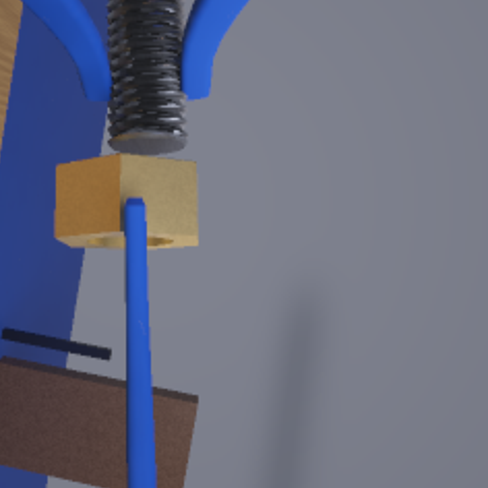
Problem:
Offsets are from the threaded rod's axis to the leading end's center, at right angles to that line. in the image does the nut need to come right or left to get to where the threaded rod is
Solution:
right
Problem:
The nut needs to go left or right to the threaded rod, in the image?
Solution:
Right
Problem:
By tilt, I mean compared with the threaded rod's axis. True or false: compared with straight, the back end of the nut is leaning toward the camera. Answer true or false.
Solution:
true
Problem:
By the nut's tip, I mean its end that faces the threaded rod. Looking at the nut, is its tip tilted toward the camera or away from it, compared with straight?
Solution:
away
